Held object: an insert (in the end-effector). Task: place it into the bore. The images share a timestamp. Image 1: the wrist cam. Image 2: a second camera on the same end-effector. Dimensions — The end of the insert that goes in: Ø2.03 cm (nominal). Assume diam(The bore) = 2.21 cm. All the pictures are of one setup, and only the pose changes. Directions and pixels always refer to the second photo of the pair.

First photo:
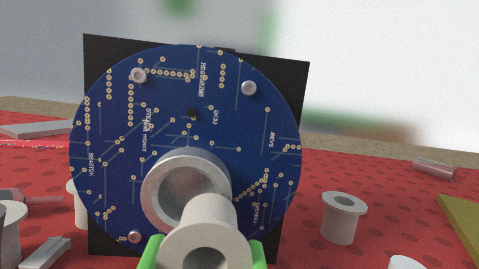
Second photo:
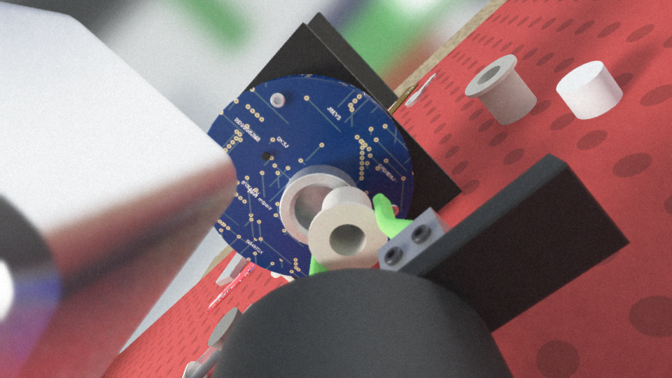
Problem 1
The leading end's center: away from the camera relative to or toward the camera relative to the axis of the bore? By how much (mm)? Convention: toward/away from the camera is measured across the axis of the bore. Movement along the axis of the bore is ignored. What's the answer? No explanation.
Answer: toward, 3 mm
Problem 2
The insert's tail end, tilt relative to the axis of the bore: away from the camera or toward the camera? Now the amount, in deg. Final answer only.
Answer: 0.0 degrees
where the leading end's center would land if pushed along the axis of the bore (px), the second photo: (346, 208)

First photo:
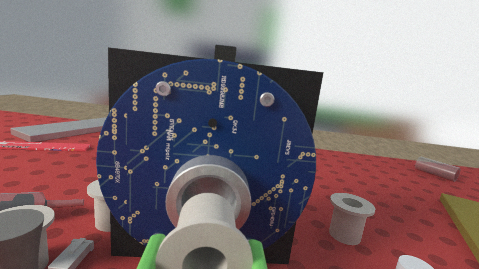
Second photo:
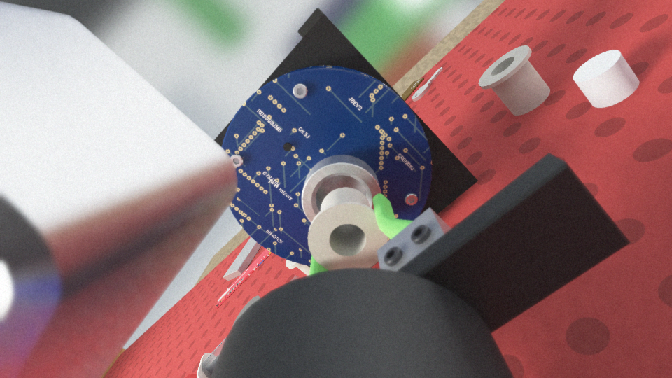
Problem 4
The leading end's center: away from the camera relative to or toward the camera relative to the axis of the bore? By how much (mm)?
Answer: away, 2 mm
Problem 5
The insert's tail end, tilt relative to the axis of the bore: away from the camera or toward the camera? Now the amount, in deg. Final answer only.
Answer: toward, 1.8 degrees
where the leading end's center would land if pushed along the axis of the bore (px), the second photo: (345, 204)

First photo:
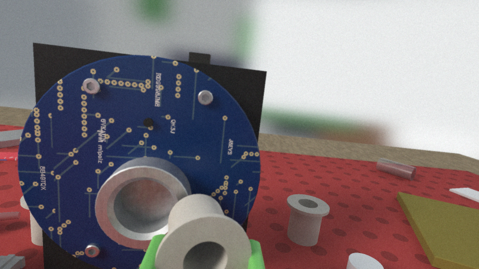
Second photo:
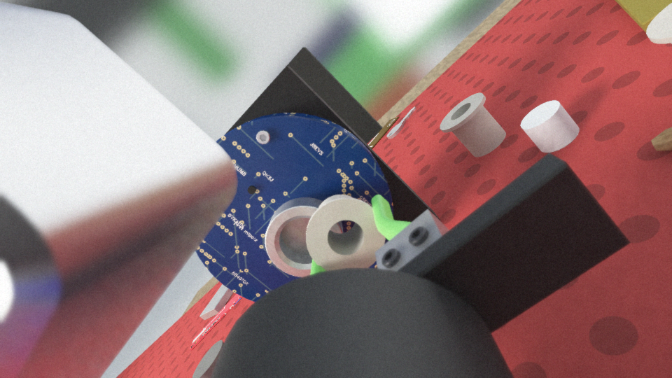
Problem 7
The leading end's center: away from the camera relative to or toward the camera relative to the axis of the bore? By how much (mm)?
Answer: toward, 13 mm
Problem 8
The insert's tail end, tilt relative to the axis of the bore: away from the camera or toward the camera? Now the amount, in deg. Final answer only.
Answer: toward, 7.2 degrees
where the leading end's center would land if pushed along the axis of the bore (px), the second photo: (340, 216)

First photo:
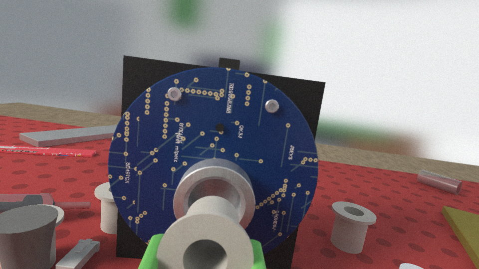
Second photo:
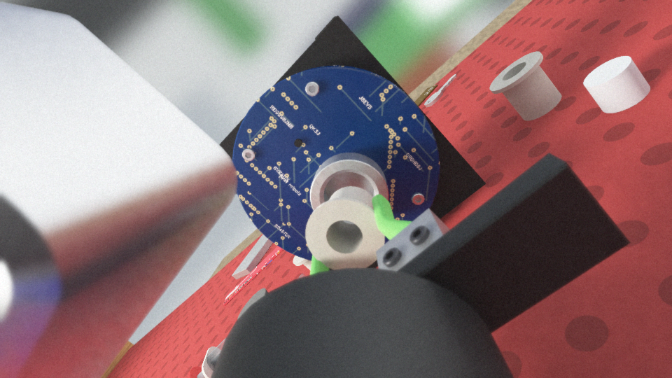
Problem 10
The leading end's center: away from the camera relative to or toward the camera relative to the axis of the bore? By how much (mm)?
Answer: away, 2 mm
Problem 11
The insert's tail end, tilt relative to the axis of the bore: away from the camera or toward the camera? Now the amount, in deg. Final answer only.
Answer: toward, 2.3 degrees
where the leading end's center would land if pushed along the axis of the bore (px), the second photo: (352, 201)

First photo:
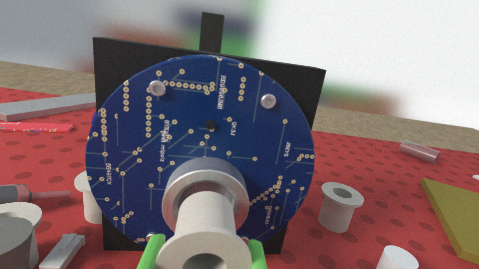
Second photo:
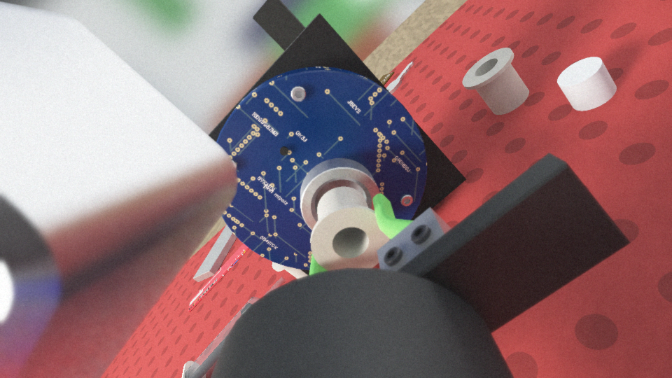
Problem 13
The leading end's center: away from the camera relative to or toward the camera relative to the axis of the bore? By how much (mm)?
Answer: 0 mm
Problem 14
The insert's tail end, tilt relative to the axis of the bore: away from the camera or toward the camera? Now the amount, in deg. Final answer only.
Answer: 0.0 degrees
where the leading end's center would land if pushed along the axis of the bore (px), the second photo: (341, 205)

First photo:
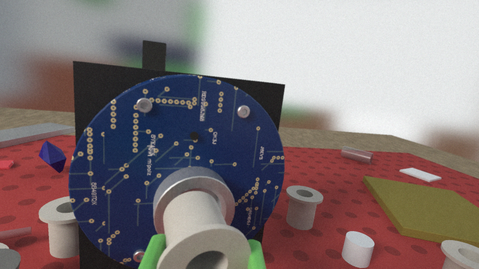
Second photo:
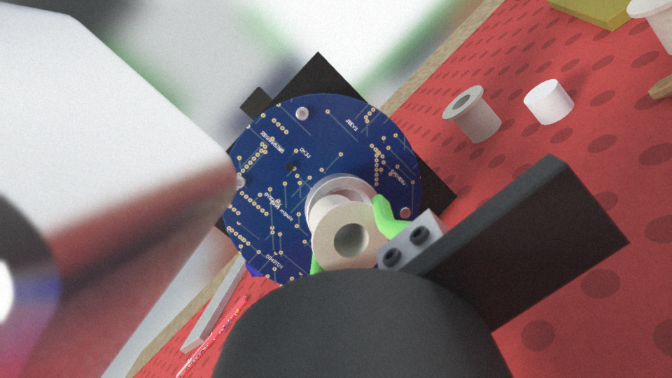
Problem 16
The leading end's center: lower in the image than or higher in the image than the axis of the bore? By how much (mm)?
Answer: higher, 1 mm
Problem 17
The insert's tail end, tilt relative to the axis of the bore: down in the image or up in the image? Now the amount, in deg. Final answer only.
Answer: down, 2.7 degrees
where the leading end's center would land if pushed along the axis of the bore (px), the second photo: (329, 212)
